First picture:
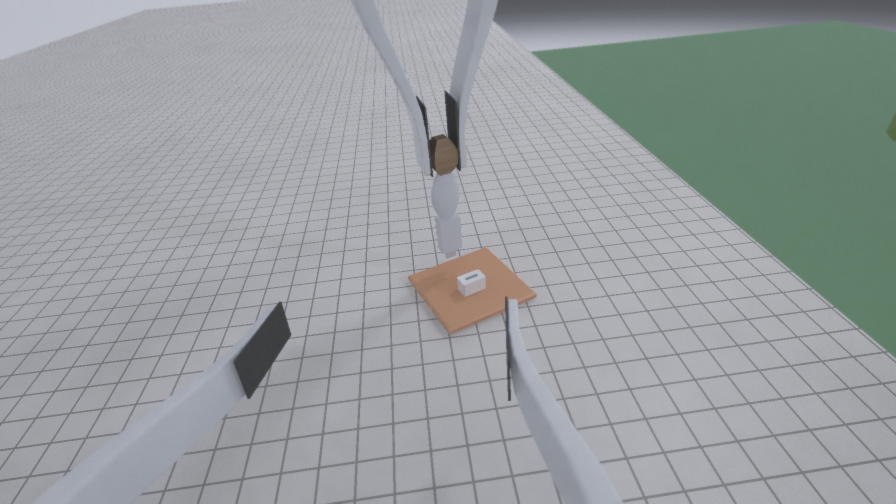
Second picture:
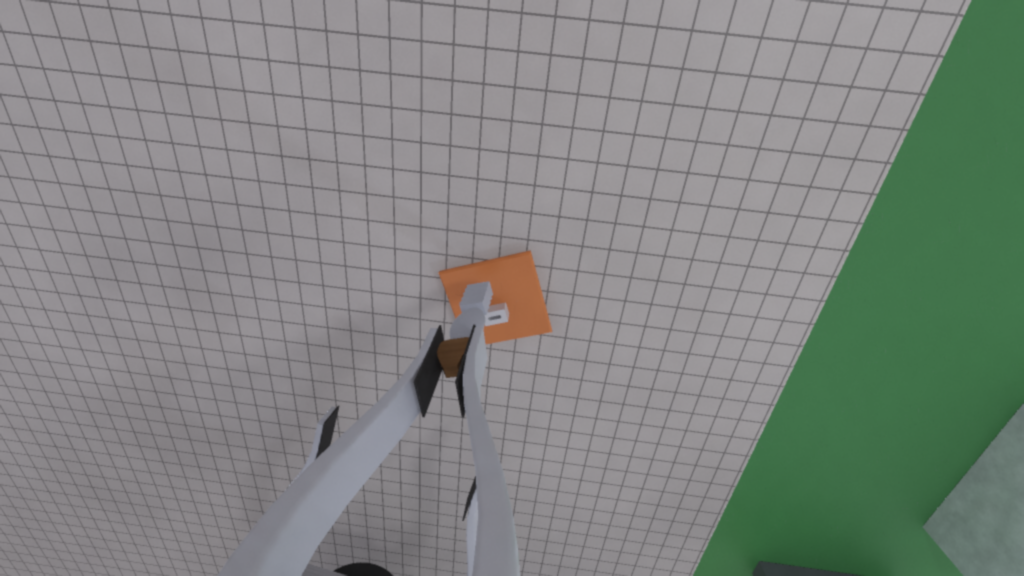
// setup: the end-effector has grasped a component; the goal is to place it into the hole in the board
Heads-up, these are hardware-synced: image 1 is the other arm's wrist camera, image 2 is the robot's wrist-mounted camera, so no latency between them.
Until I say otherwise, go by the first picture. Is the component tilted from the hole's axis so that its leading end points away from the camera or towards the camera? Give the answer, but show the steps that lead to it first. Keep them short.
Leading end at [450, 256]
50 mm back along its center line: [443, 171]
If it were straight, that would be at [444, 169]
The difference has a component of 1.8 px towards the camera
At about 0.96 px/mm, that's 1.8 / 0.96 = 1.9 mm
Its rear end leans asin(1.9 / 50) = 2° that way, so its leading end points away from the camera
=> away
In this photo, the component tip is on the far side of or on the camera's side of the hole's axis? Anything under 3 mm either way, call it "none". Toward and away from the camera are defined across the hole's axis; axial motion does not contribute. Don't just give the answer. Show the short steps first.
The first picture: leading end at [450, 256], hole at [471, 277]
The second picture: leading end at [482, 283], hole at [494, 317]
Let g be the gap along the axis, d the offset away from the first picture's camera, and s the offset to the right in the first picture
s ≈ -9.6 mm
In the first picture it looks 11.2 mm out along the axis: 0.77 g + 0.63 d + 0.02 s = 11.2
In the second picture it looks -14.9 mm out along the axis: 0.52 g - 0.86 d - 0.01 s = -14.9
Solving: g = 0.4 mm, d = 17.7 mm
=> far side
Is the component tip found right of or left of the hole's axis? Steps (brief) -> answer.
Leading end at [450, 256], hole at [471, 277]
Gap along the axis ≈ 0.2 mm
Pushed straight in, it lands at [451, 256]
Its miss has a component of 18.9 px left
Scale that way ≈ 1.96 px/mm
Offset = 18.9 / 1.96 = 9.6 mm
=> left
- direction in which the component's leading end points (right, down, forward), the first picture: [0.07, 0.78, 0.62]
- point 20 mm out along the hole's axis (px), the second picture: [489, 339]
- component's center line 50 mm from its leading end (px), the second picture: [461, 343]
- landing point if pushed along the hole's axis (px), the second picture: [482, 283]
